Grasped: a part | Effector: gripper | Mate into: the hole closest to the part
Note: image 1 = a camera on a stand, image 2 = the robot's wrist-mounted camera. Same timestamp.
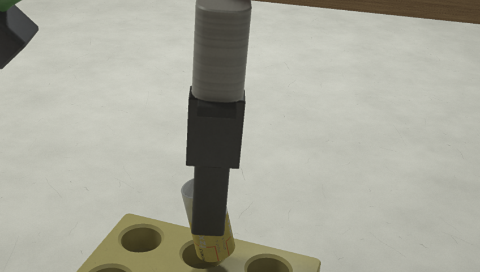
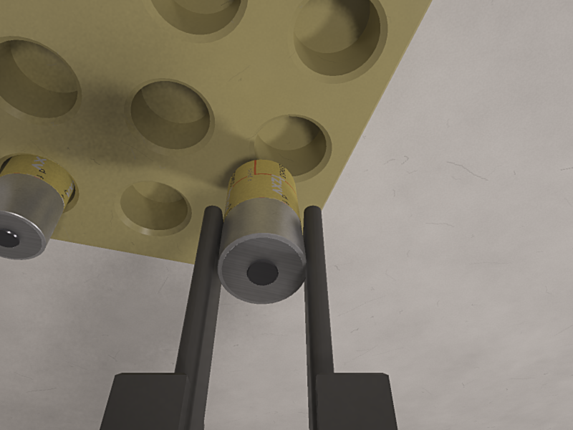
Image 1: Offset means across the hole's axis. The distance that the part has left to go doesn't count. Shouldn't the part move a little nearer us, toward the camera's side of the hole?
No
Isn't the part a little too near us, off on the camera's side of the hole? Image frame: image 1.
Yes
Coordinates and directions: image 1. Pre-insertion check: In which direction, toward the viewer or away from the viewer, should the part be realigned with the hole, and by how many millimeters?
Away from the viewer, 12 mm
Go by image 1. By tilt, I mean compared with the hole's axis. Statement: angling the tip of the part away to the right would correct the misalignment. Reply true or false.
false
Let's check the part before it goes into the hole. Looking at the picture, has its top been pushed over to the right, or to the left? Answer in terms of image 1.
Left
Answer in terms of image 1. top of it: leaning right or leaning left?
left
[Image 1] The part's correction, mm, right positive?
-9 mm
